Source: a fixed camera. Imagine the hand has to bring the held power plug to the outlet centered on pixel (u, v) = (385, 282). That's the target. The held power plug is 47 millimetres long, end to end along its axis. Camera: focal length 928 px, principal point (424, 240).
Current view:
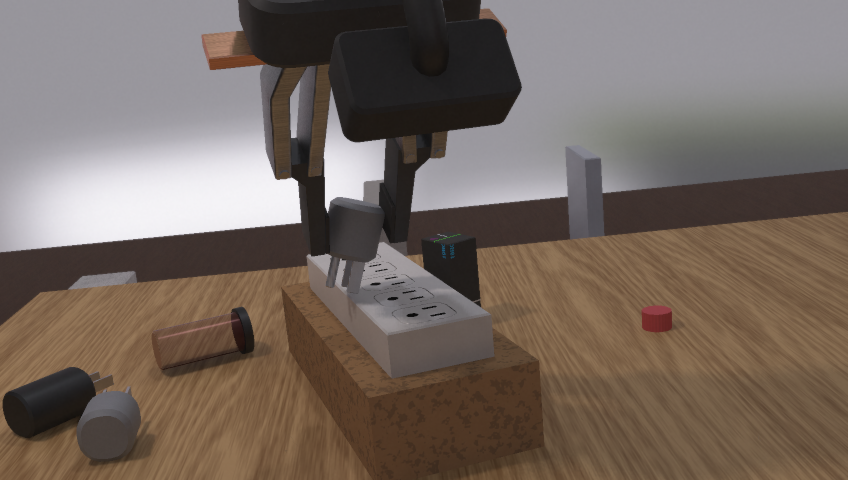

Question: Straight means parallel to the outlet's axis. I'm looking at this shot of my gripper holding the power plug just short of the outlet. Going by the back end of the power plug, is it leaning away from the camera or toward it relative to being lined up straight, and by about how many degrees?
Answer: Away from the camera, 5°
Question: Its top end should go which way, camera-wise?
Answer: Toward the camera.
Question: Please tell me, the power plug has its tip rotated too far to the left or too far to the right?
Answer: Too far to the left.
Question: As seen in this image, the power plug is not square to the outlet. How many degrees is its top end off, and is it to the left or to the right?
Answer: 18 degrees, to the right
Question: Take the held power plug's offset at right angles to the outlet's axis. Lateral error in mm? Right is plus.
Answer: -24.7 mm
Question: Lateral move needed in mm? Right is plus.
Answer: 24.7 mm
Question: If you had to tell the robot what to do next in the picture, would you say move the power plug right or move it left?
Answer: I'd say move it right.
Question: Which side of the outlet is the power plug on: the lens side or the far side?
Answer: the lens side
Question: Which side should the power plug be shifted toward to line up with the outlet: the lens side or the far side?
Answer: the far side
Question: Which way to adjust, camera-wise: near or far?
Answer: Far.
